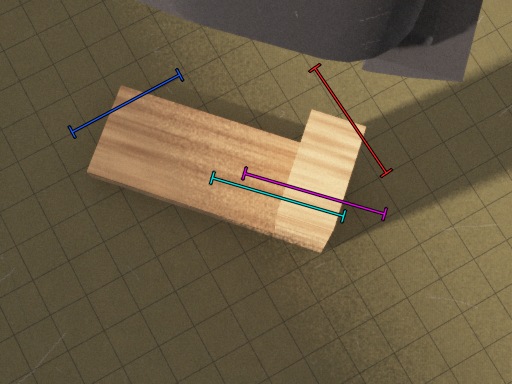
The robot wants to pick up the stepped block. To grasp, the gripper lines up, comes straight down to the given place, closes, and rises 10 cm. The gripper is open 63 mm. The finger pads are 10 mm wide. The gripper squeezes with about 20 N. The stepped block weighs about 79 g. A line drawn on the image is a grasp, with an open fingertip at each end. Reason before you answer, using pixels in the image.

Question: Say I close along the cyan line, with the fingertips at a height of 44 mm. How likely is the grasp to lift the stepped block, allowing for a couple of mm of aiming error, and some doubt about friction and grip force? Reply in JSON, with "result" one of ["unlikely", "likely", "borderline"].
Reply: Open fingertips: [212, 177] and [343, 216]
Way in: clear.
The fingers overlap it by 19 mm from their tips.
Width at the pads: 25 mm
Once gripped, the pads press on it head-on.
Weight: about 79 g
Center of mass: [266, 175], 28 mm horizontally from the middle of where it's gripped
The pads can hold that.
Answer: {"result": "likely"}
